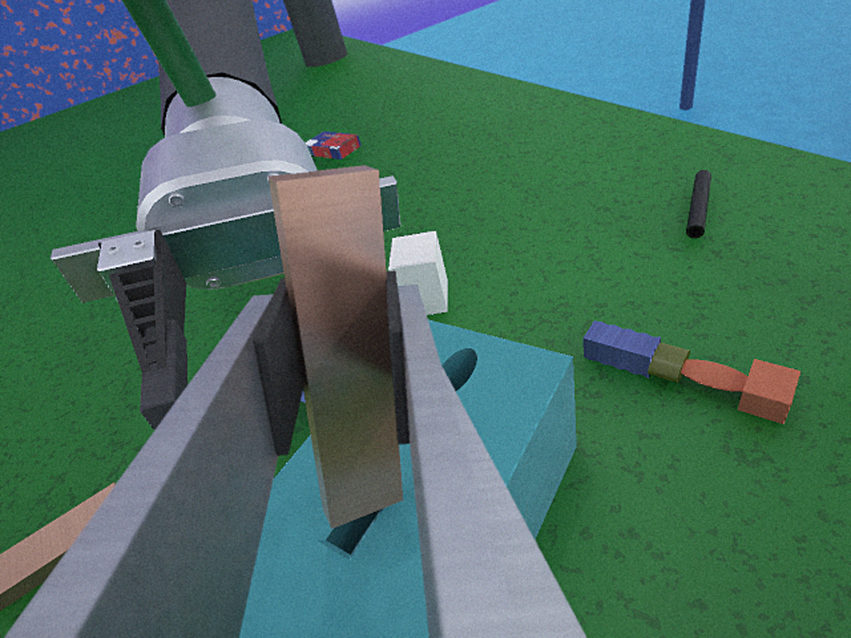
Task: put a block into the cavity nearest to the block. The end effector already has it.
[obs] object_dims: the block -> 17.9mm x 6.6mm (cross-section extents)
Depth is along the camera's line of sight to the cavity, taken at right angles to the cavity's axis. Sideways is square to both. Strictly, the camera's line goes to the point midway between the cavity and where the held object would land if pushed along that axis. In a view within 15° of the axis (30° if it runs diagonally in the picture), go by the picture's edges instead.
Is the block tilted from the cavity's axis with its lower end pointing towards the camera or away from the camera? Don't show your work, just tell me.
towards

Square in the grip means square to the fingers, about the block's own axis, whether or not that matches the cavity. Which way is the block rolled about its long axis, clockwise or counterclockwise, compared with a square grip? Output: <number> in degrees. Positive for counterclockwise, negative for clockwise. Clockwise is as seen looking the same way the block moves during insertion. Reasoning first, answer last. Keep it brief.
Across its lower end, its midline runs from (327, 519) to (397, 491)
Square in the fingers, that would run from (325, 508) to (400, 501)
So it's rolled about 22° counterclockwise
Answer: 22

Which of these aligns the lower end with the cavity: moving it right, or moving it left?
left

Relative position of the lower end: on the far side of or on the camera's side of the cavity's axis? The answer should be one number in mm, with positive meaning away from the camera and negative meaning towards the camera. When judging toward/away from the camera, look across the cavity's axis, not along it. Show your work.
Lower end at (363, 505), cavity at (359, 509)
Gap along the axis ≈ 4.3 mm
Pushed straight in, it lands at (368, 514)
Its miss has a component of 8.4 px towards the camera
Scale that way ≈ 3.51 px/mm
Offset = 8.4 / 3.51 = 2.4 mm
Answer: -2.4

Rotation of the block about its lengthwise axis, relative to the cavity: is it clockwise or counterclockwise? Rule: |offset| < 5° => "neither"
clockwise

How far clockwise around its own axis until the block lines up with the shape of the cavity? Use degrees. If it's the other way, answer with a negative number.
-29

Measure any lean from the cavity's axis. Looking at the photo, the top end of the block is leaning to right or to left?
right
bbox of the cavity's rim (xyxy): [323, 472, 394, 552]
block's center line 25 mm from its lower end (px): (353, 418)
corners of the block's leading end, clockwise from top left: (322, 509), (392, 483), (403, 500), (331, 529)
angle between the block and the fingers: 90°
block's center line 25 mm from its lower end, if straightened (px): (328, 444)
